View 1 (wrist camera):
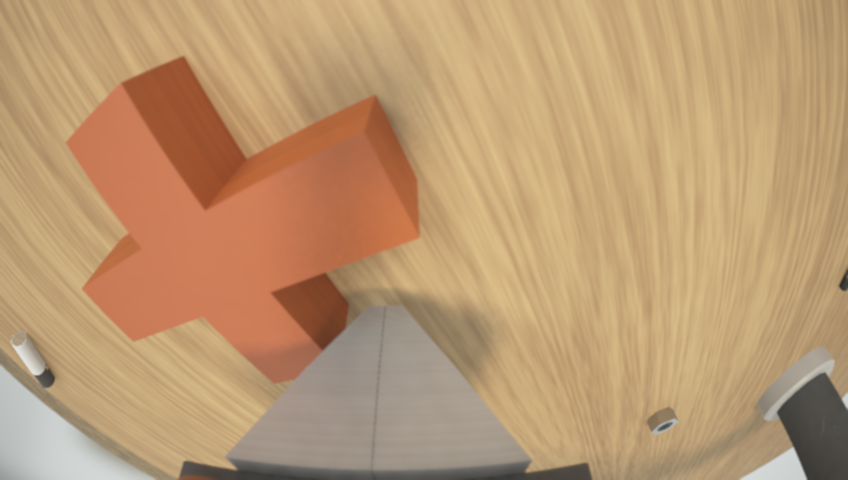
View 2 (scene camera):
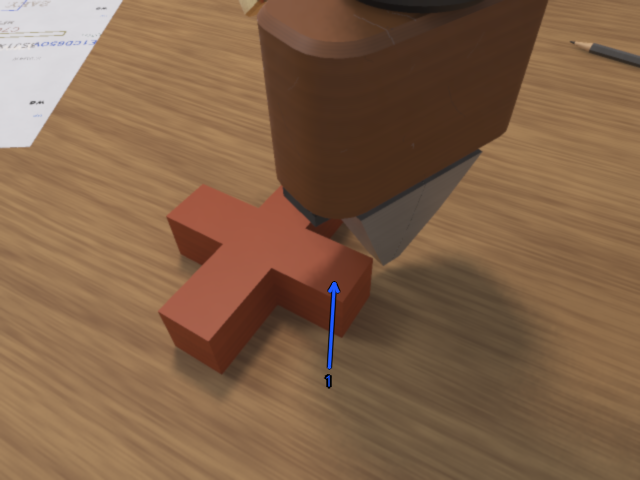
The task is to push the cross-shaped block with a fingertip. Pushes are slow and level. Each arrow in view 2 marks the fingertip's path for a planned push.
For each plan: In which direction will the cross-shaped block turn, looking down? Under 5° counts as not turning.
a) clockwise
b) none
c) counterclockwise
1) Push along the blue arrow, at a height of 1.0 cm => c
